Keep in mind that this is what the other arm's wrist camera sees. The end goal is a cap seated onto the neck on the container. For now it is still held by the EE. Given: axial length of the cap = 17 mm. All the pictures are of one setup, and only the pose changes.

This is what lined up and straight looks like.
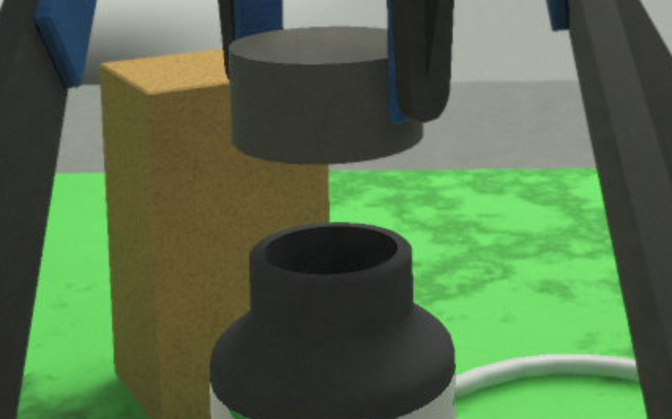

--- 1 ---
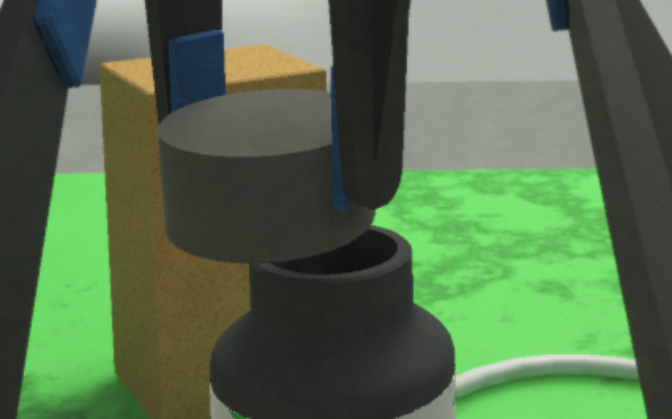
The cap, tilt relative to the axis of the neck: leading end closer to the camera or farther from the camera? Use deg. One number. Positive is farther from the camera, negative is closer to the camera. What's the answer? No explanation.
+3.4

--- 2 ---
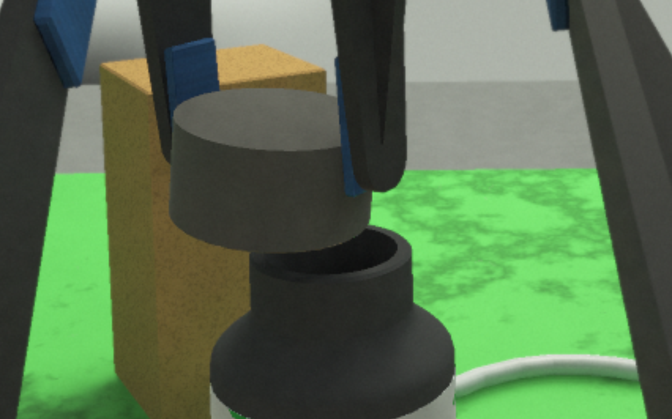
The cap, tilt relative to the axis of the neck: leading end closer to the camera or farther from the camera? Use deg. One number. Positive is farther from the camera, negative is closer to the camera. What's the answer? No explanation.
+3.2

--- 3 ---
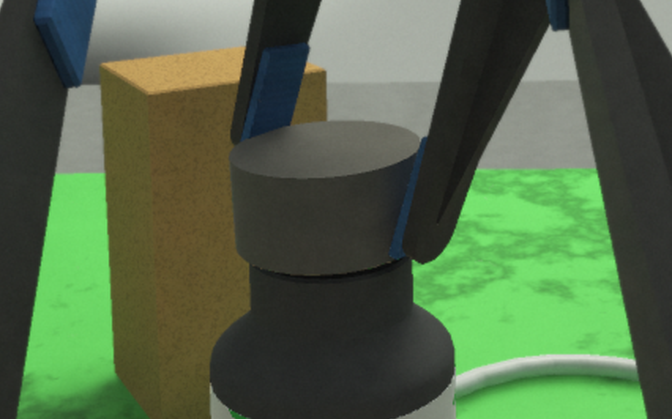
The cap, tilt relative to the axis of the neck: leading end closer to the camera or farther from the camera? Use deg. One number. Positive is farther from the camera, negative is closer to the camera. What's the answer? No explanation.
+0.9

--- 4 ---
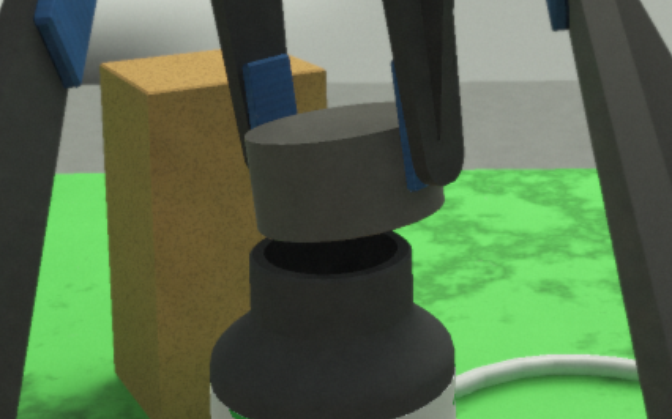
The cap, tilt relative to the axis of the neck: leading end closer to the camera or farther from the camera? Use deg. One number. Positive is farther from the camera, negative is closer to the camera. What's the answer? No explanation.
-4.9

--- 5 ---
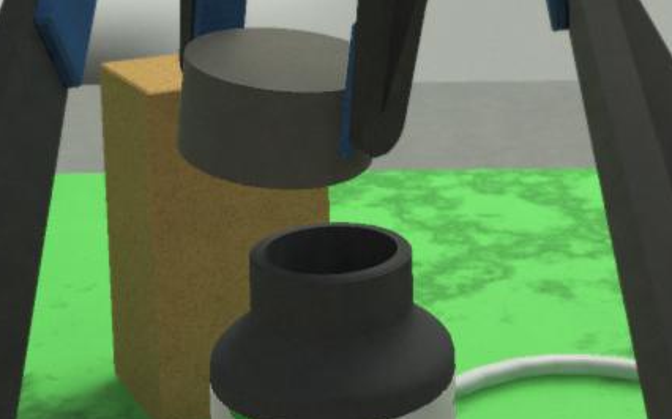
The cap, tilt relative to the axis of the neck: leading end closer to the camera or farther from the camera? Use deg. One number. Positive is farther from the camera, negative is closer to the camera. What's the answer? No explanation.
+6.6
